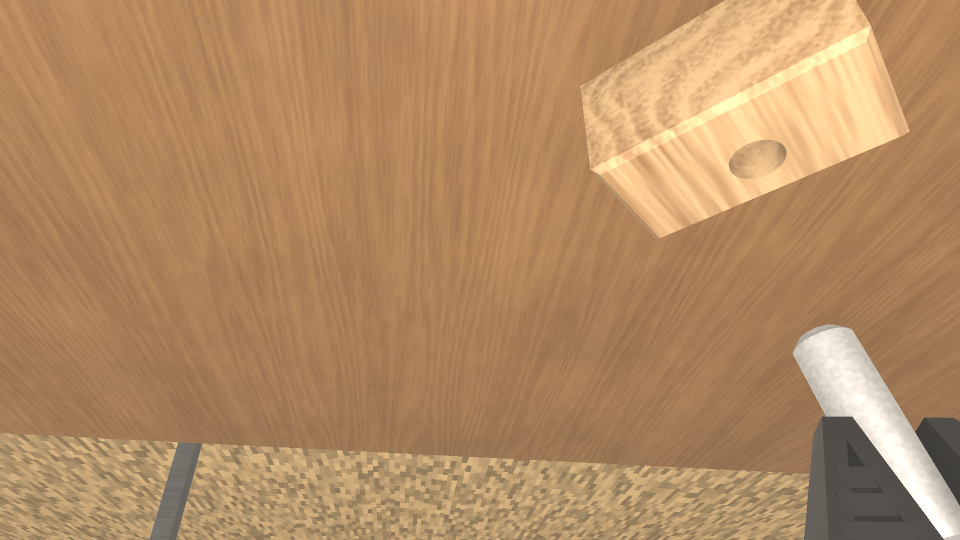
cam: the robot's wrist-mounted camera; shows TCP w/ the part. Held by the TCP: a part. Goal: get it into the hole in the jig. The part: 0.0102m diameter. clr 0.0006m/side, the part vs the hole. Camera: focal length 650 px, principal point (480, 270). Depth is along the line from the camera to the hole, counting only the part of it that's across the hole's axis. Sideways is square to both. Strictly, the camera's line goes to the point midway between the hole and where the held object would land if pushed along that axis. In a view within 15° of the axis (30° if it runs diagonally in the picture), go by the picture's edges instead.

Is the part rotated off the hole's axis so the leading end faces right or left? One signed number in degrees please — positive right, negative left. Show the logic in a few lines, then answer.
Leading end at (817, 334)
20 mm back along its center line: (880, 443)
If it were straight, that would be at (855, 446)
The difference has a component of 24.8 px right
At about 7.2 px/mm, that's 24.8 / 7.2 = 3.4 mm
Its rear end leans asin(3.4 / 20) = 10° that way, so its leading end points left
Answer: -10

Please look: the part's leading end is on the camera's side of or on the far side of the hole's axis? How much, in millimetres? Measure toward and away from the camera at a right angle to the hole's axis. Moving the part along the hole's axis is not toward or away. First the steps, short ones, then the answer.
Leading end at (817, 334), hole at (757, 160)
Gap along the axis ≈ 40.7 mm
Pushed straight in, it lands at (761, 167)
Its miss has a component of 8.4 px away from the camera
Scale that way ≈ 3.14 px/mm
Offset = 8.4 / 3.14 = 2.7 mm
Answer: 2.7 mm to the far side

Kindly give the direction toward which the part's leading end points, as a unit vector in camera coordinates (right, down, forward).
[-0.18, -0.79, 0.59]

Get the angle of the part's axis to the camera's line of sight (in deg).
68

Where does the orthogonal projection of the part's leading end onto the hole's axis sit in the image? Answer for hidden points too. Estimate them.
(813, 328)
